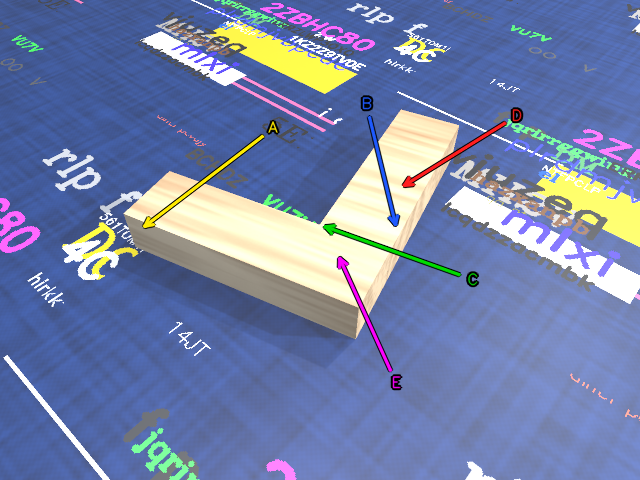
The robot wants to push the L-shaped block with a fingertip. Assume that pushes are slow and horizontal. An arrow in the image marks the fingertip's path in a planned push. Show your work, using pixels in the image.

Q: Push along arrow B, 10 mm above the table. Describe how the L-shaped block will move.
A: Center of mass: [324, 217]
Path: [369, 117] to [395, 224]
Looking along the push, its line passes 28 mm left of the center of mass.
Pushing on the left turns it clockwise.
Answer: It slides, and turns clockwise by about 35° (seen from above).
